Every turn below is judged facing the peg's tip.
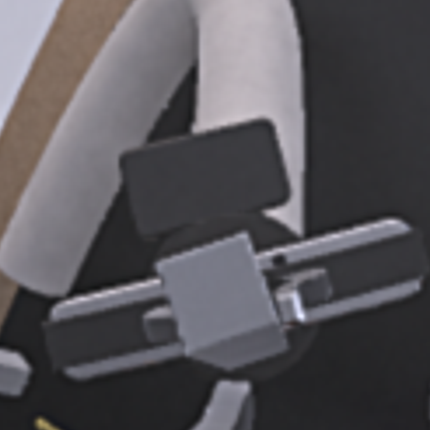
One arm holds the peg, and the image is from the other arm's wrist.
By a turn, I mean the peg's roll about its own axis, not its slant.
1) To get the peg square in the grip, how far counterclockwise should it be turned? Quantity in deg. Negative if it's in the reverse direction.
-4
